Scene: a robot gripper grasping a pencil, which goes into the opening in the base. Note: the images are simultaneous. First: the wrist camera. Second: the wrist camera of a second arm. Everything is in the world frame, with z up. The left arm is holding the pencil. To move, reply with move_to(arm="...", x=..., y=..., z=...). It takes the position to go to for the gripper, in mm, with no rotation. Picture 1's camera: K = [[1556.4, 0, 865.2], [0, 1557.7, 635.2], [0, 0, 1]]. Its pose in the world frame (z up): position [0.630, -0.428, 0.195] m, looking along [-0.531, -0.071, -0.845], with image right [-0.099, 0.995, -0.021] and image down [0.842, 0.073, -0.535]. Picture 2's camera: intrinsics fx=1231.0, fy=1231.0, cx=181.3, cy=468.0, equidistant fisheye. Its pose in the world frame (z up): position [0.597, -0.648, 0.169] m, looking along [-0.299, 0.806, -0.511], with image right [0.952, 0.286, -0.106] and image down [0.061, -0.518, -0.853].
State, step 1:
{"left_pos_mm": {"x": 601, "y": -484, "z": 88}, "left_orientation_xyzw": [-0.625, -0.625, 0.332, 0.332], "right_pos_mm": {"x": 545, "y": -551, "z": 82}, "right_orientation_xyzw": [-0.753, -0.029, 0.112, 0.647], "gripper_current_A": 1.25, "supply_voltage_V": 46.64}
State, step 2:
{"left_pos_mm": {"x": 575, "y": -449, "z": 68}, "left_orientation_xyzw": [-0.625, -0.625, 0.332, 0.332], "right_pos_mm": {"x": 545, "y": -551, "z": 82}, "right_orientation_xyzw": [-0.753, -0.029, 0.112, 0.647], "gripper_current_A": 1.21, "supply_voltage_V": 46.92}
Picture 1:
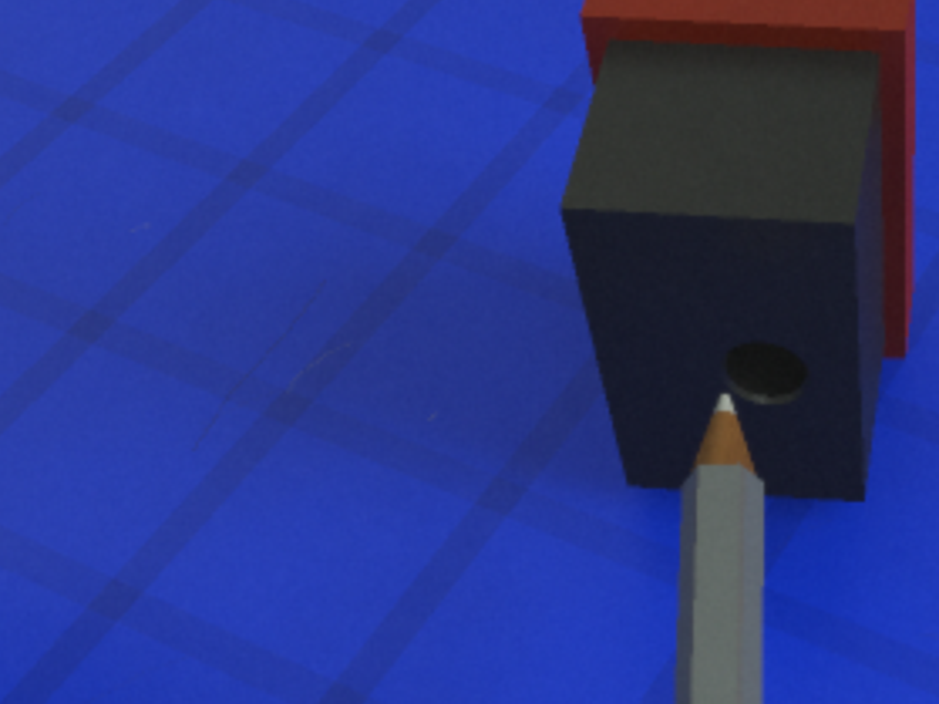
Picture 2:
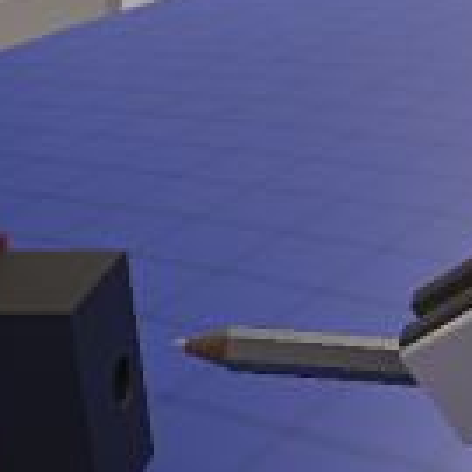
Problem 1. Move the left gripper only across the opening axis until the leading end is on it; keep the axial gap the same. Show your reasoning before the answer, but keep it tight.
Now at {"x": 575, "y": -449, "z": 68}
Move by {"x": 0, "y": 2, "z": -9}
x: 575 + 0 = 575
y: -449 + 2 = -447
z: 68 - 9 = 59
Final answer: move_to(arm="left", x=575, y=-447, z=59)

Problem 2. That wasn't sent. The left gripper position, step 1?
{"x": 601, "y": -484, "z": 88}

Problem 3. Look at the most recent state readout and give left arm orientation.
[-0.625, -0.625, 0.332, 0.332]
